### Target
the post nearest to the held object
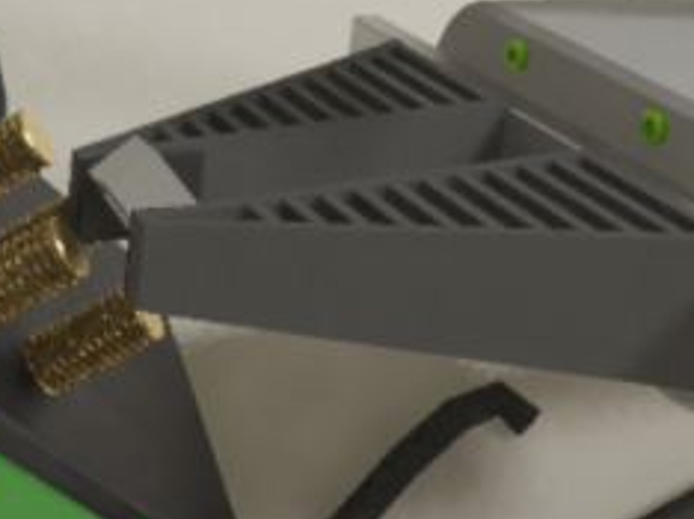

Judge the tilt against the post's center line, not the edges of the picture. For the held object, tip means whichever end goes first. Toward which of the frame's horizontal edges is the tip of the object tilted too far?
Toward the bottom edge

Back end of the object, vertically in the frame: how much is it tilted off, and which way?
8.6°, up

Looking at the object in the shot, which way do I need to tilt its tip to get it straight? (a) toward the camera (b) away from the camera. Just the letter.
b

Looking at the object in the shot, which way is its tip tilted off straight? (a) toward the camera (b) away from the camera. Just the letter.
a

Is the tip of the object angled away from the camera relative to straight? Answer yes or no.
no

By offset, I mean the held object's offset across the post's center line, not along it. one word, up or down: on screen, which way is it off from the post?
down

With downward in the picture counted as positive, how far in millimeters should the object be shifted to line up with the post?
-1 mm

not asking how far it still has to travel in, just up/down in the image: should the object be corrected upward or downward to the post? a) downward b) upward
b
